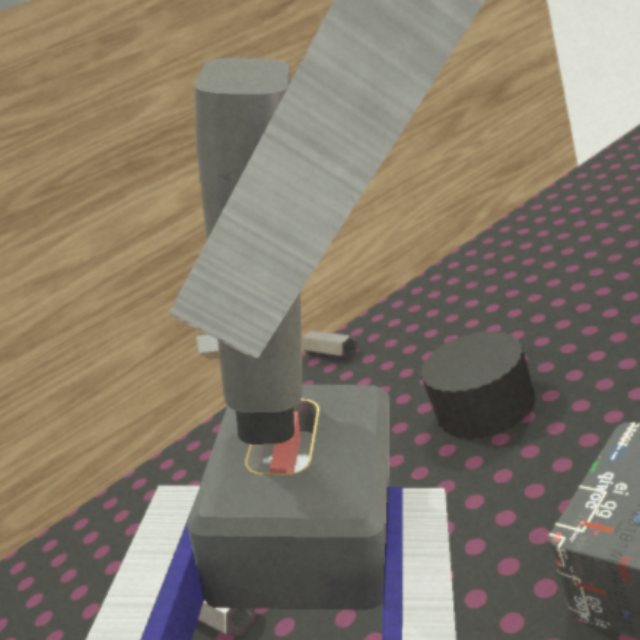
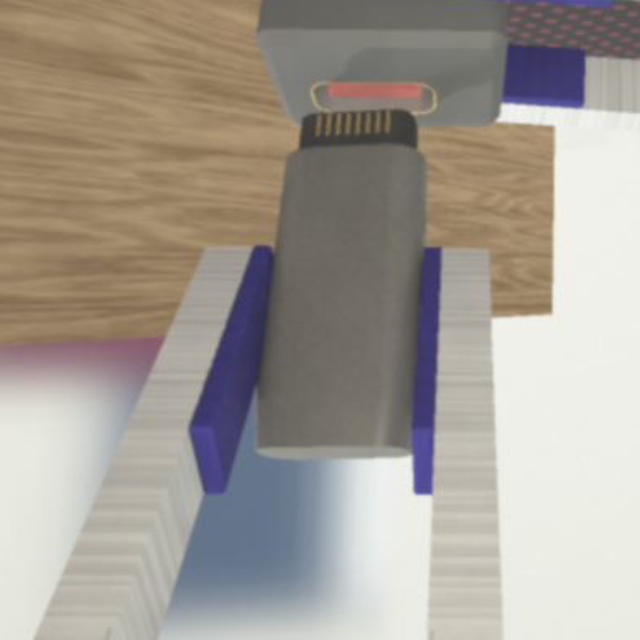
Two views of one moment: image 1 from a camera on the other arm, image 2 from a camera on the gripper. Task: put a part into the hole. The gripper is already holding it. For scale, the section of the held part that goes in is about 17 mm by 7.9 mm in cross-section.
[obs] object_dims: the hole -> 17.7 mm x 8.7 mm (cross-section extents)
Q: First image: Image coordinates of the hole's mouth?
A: (283, 434)
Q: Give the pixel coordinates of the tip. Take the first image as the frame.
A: (267, 409)
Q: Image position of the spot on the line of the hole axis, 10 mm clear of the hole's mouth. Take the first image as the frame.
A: (277, 378)
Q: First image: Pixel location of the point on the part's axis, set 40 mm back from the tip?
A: (248, 134)
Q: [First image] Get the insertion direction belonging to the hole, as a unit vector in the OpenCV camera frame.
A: [0.00, 0.82, 0.57]
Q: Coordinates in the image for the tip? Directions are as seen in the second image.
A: (360, 123)
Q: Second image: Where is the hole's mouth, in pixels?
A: (374, 98)
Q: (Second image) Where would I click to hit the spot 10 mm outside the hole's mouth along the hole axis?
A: (370, 159)
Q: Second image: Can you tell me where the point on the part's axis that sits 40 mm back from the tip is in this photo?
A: (339, 398)
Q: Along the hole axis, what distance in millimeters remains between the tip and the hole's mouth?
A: 3.0 mm
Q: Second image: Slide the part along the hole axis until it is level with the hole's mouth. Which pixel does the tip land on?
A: (361, 106)
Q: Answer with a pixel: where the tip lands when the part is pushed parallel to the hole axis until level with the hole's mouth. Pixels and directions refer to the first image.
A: (269, 425)
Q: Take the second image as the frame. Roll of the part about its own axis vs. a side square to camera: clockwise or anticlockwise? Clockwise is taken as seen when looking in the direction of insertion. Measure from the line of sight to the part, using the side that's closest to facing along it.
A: Anticlockwise
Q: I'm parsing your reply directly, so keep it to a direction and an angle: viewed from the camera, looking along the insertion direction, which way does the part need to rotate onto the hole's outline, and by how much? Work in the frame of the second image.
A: clockwise 7°
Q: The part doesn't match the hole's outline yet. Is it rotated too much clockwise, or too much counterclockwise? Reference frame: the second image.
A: It's rotated too much counterclockwise.
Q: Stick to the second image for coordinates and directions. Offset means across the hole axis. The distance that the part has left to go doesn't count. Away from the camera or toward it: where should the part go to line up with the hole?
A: Toward it
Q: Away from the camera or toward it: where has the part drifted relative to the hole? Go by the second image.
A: Away from it
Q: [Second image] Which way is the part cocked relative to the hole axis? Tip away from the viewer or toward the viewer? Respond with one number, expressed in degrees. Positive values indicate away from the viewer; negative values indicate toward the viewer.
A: +2
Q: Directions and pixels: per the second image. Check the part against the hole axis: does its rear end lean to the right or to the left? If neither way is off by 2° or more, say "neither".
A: neither
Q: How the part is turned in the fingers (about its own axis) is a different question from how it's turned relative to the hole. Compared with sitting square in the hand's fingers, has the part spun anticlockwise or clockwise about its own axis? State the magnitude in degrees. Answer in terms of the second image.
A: Anticlockwise, 7°
